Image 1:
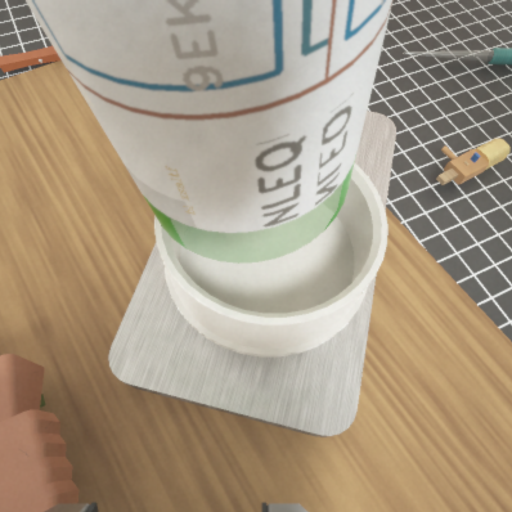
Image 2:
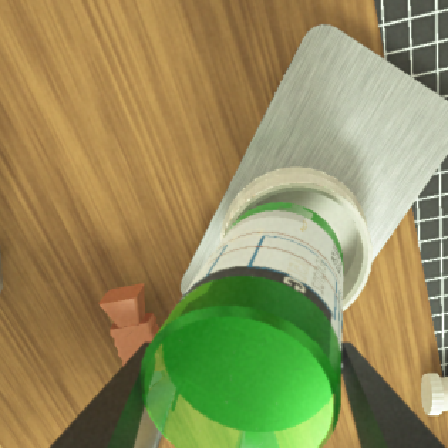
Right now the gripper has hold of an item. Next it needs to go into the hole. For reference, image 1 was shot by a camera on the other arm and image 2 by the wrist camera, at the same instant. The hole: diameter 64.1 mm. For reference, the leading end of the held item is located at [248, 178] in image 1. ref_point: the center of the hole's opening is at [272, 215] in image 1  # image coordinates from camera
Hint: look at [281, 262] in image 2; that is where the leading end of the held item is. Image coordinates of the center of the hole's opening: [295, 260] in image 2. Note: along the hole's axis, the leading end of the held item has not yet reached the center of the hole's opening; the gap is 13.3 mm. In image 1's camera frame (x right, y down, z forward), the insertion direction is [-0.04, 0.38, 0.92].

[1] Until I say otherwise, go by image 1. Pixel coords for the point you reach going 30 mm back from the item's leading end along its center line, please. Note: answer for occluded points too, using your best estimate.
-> [231, 74]

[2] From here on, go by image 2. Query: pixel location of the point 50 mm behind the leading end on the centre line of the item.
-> [265, 310]

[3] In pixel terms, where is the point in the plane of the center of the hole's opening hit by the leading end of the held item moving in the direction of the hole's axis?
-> [281, 253]

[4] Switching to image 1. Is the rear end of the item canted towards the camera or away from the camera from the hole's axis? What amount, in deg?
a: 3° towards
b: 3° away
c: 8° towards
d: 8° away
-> a

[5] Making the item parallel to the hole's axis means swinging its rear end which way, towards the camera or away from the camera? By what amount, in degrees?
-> Away, 3°

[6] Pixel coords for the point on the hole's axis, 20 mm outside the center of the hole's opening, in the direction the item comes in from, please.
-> [277, 166]

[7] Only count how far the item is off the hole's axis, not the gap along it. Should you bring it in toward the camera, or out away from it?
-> In toward the camera

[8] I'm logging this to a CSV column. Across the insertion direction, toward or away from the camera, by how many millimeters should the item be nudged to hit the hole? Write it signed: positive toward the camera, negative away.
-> 1.6

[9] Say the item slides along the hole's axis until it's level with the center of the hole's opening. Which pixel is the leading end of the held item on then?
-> [248, 209]

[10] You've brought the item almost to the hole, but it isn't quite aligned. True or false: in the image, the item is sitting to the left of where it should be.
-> True

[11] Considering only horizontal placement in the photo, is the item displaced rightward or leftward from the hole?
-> It's displaced leftward.

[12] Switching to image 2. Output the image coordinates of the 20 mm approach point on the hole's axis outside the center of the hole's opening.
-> [296, 276]

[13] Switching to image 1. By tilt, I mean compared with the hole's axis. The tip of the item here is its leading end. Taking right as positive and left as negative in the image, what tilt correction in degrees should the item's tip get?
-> -6°

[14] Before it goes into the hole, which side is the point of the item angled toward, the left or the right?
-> It's angled toward the right.

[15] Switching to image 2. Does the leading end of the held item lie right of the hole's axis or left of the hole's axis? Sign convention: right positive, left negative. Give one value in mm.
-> -6.4
